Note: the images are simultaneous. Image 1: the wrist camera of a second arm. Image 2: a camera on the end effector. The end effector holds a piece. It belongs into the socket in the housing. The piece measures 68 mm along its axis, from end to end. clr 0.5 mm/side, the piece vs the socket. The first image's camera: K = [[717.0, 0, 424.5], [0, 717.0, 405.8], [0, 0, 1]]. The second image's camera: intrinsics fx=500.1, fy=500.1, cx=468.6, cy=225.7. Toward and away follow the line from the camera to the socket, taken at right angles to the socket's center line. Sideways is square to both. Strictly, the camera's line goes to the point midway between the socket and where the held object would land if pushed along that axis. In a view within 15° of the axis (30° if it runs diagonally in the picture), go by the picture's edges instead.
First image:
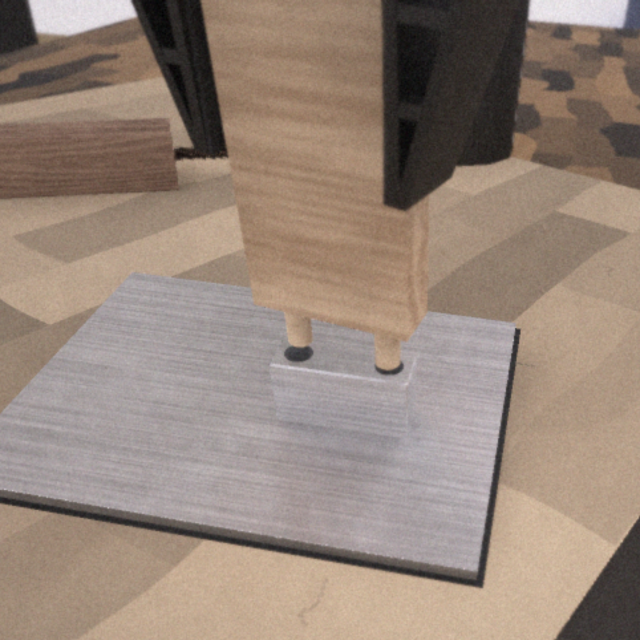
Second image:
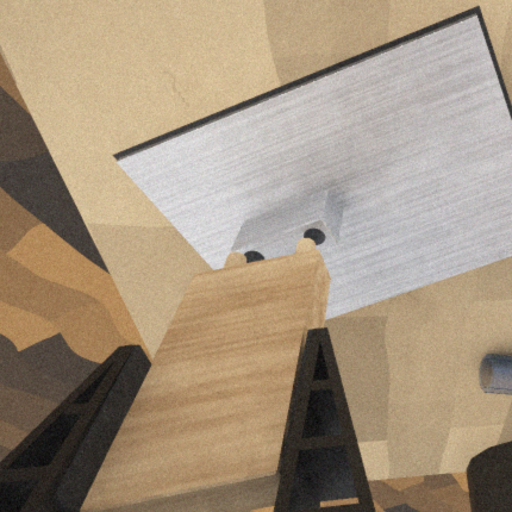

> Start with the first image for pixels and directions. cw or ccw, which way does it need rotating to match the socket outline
ccw
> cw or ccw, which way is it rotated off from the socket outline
cw
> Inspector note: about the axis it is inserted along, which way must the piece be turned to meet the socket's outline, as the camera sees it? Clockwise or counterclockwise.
counterclockwise
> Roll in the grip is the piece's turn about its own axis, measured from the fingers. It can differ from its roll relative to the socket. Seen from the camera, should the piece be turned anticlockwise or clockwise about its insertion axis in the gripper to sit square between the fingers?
Clockwise
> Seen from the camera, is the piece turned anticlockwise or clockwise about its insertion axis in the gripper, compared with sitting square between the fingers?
Anticlockwise
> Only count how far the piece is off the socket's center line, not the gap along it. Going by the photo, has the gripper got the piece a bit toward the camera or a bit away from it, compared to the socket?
A bit toward the camera, 3.0 mm.
